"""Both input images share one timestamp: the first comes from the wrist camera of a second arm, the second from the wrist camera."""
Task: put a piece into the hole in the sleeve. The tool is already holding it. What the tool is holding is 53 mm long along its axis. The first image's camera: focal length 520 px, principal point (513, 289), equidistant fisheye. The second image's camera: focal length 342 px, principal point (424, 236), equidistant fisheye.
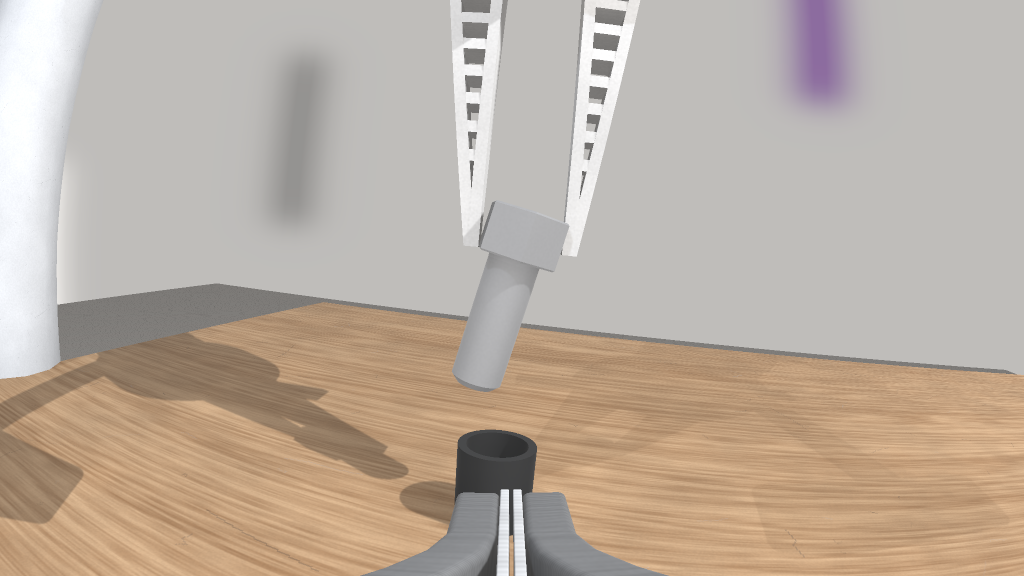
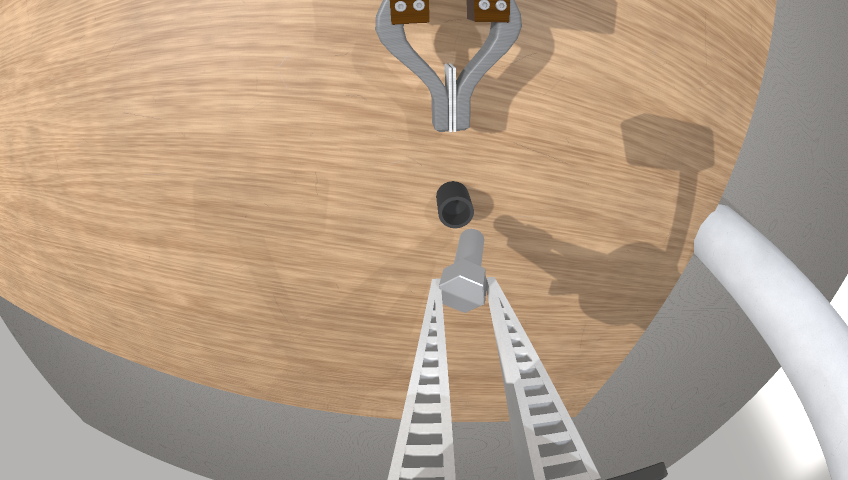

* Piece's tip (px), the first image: (474, 383)
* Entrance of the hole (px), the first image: (497, 444)
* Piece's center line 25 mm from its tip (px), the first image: (500, 304)
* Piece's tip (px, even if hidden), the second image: (472, 237)
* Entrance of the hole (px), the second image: (456, 212)
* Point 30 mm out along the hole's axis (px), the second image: (461, 238)
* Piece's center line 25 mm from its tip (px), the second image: (468, 262)
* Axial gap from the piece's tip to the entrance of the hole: 0.0146 m
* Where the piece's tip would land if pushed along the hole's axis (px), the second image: (469, 225)
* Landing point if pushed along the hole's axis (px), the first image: (471, 429)
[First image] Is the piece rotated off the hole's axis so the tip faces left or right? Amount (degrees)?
13.3° left
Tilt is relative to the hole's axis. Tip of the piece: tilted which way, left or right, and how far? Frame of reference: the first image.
13.3° to the left
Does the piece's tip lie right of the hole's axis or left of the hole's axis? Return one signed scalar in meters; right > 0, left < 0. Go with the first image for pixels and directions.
-0.0080
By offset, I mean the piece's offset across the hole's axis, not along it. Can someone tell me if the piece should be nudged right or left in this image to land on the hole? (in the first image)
It should be nudged right.
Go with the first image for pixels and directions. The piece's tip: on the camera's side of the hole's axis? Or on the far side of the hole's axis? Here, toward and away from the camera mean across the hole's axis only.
Far side
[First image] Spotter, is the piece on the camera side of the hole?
No
